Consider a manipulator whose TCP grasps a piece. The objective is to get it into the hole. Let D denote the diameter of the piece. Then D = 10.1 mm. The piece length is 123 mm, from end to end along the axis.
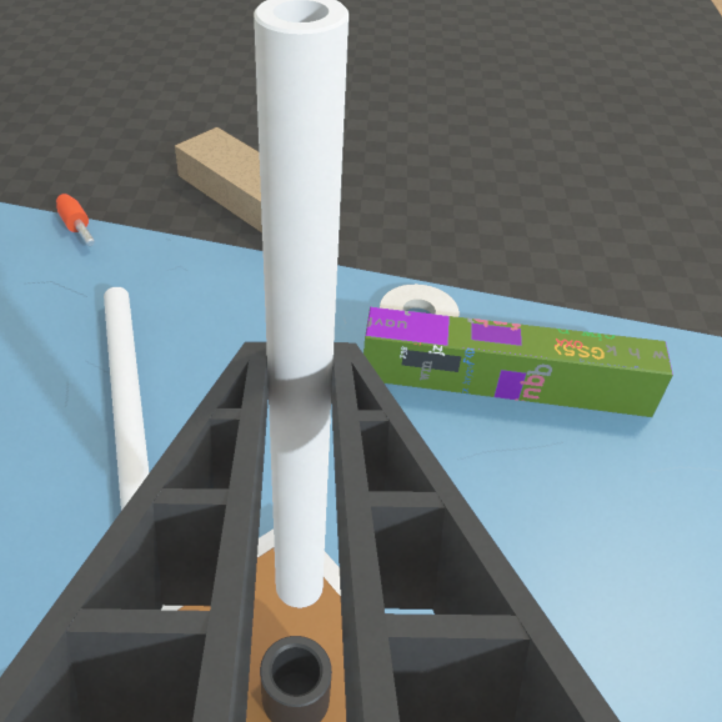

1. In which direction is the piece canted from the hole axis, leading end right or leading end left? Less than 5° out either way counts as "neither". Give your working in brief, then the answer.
Leading end at (299, 585)
50 mm back along its center line: (299, 439)
If it were straight, that would be at (300, 439)
The difference has a component of 1.0 px left
At about 5.85 px/mm, that's 1.0 / 5.85 = 0.2 mm
Its tail end leans asin(0.2 / 50) = 0° that way
So: neither
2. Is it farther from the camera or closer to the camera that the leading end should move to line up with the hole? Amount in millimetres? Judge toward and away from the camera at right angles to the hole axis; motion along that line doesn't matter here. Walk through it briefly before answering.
Leading end at (299, 585), hole at (295, 669)
Gap along the axis ≈ 37.1 mm
Pushed straight in, it lands at (298, 660)
Its miss has a component of 9.4 px farther from the camera
Scale that way ≈ 4.0 px/mm
Offset = 9.4 / 4.0 = 2.4 mm
So: closer, 2.4 mm
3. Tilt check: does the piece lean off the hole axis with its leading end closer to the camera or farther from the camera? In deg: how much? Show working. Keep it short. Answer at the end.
Leading end at (299, 585)
50 mm back along its center line: (299, 439)
If it were straight, that would be at (300, 439)
The difference has a component of 0.1 px farther from the camera
At about 4.61 px/mm, that's 0.1 / 4.61 = 0.0 mm
Its tail end leans asin(0.0 / 50) = 0° that way
So: 0°
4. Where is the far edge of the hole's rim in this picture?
(296, 646)
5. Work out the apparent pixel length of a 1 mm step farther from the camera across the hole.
4.0
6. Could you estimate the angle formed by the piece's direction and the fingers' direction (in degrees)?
72°
